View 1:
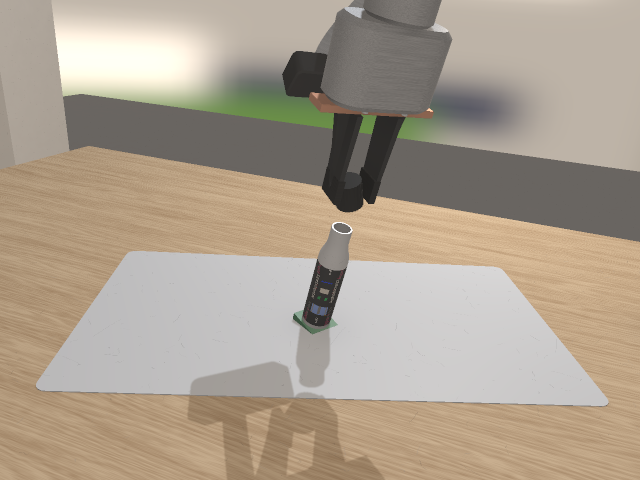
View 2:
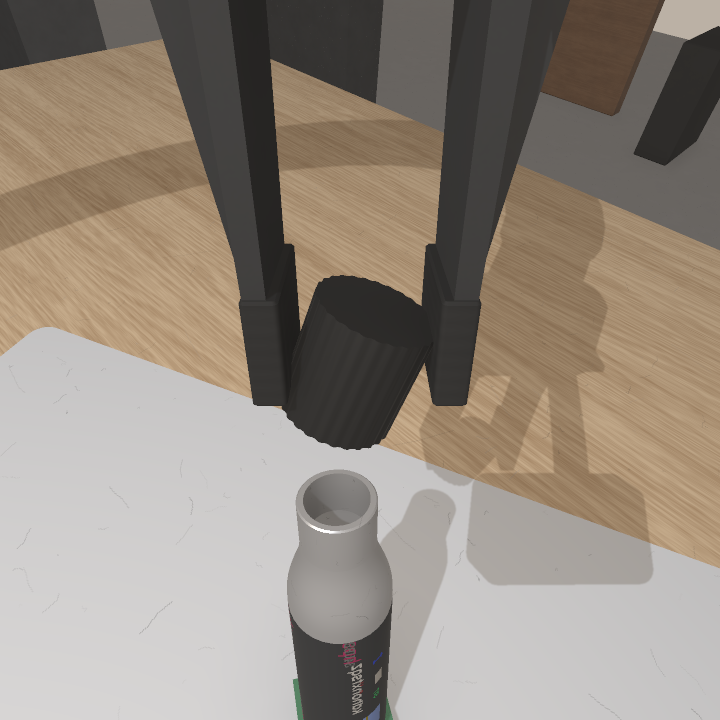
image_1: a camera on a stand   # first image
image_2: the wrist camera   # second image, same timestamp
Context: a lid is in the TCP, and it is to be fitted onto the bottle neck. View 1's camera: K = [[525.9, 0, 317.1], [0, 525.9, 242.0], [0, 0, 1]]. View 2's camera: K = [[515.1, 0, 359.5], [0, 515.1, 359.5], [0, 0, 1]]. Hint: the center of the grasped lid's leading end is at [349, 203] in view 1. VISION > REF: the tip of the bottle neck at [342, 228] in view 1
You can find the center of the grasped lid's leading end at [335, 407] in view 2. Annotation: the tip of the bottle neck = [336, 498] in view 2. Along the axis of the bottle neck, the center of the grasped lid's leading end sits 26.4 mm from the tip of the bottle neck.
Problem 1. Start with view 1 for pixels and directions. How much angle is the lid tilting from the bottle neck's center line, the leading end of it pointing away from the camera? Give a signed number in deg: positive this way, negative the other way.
11.4

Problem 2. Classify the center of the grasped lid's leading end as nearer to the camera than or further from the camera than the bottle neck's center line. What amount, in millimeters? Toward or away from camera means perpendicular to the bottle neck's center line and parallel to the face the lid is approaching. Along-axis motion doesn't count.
Nearer, 1 mm
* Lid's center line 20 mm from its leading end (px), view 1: [347, 184]
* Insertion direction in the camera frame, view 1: [-0.21, 0.81, 0.55]
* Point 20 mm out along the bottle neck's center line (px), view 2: [334, 434]
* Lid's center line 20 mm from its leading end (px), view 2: [369, 329]
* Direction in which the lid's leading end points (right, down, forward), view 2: [-0.34, 0.79, 0.51]
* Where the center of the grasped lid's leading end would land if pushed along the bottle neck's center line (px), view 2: [338, 494]
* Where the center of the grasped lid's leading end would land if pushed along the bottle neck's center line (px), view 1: [342, 228]

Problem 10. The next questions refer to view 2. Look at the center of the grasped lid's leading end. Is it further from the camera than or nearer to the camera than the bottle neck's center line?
Further
